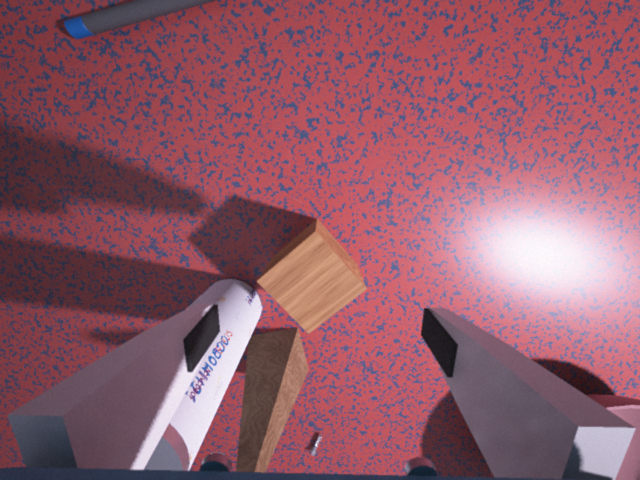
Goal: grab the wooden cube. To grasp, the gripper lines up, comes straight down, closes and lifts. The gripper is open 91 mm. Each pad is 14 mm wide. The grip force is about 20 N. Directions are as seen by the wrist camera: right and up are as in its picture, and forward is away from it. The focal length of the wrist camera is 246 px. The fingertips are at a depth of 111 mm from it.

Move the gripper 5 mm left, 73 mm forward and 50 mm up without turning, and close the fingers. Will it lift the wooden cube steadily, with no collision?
No.
